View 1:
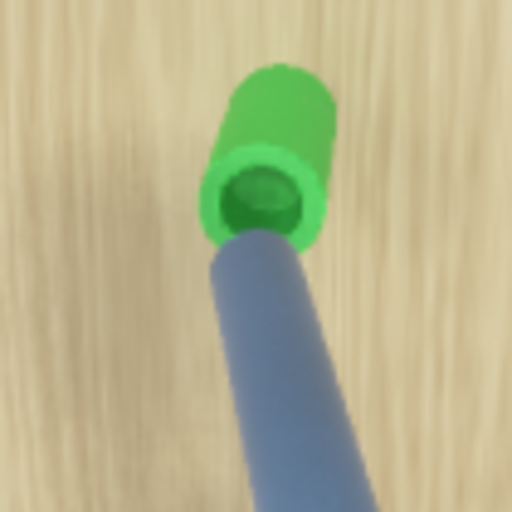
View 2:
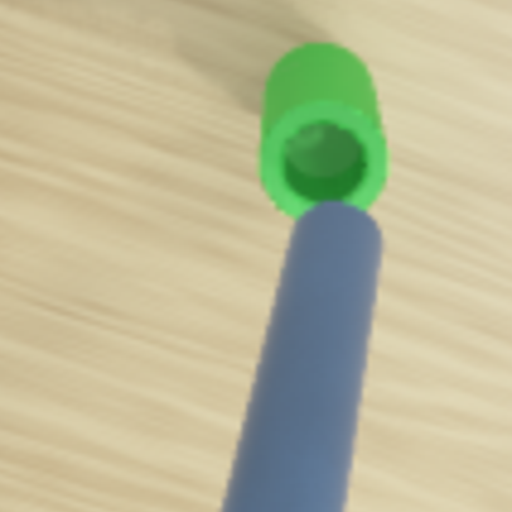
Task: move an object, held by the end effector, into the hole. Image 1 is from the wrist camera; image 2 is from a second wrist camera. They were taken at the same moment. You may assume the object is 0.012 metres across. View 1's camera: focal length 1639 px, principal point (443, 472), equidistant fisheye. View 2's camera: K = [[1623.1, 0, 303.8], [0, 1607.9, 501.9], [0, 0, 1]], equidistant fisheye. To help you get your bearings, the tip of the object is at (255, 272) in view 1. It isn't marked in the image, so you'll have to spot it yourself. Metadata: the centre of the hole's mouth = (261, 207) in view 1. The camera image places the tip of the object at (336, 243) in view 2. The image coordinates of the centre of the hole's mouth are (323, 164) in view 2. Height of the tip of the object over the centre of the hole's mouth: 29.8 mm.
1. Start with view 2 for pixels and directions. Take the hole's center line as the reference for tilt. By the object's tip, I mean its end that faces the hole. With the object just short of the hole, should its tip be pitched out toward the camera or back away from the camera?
Back away from the camera
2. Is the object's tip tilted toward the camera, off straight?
Yes.
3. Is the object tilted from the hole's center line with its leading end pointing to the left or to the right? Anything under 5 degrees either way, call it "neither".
Right
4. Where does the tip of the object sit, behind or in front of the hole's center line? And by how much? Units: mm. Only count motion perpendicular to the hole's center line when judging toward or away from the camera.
2.3 mm behind
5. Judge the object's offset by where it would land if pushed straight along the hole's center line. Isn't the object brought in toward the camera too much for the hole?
No
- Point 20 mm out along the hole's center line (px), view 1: (249, 258)
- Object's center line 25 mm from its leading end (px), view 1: (278, 364)
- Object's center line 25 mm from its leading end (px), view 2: (317, 341)
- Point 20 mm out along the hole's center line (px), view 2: (325, 204)
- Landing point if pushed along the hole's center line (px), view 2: (332, 179)
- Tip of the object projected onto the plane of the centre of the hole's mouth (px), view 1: (272, 194)
